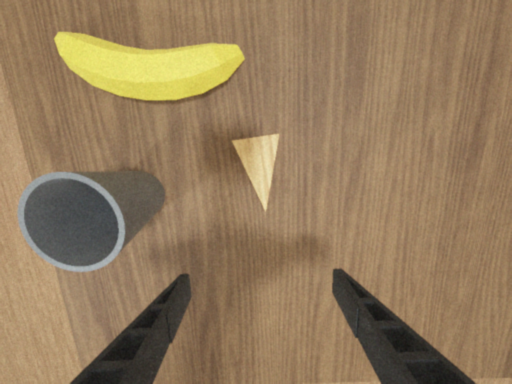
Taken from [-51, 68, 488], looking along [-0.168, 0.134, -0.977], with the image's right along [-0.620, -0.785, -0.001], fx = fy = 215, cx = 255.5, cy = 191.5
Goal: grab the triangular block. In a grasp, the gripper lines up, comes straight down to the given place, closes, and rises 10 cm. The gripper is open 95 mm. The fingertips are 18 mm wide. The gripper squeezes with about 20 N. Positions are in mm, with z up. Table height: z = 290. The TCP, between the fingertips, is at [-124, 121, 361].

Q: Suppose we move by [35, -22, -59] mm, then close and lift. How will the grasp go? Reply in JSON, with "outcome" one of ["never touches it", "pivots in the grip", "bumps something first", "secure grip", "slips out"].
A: {"outcome": "secure grip"}

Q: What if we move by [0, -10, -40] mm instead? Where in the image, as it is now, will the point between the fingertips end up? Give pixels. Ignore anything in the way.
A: [269, 246]

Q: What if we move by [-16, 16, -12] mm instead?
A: [257, 299]
